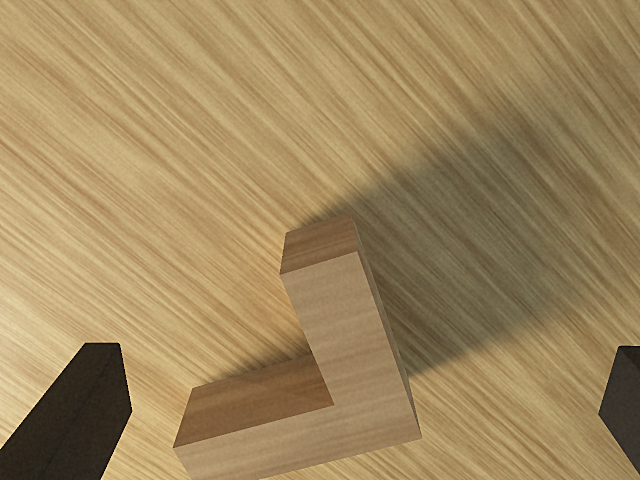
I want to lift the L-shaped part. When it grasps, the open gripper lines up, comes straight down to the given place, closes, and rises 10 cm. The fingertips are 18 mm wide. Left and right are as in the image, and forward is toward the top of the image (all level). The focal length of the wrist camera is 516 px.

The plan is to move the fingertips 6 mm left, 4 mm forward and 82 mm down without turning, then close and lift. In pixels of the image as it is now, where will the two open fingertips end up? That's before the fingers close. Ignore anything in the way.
[190, 214] and [473, 215]

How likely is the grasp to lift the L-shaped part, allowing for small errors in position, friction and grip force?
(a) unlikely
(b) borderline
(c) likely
b
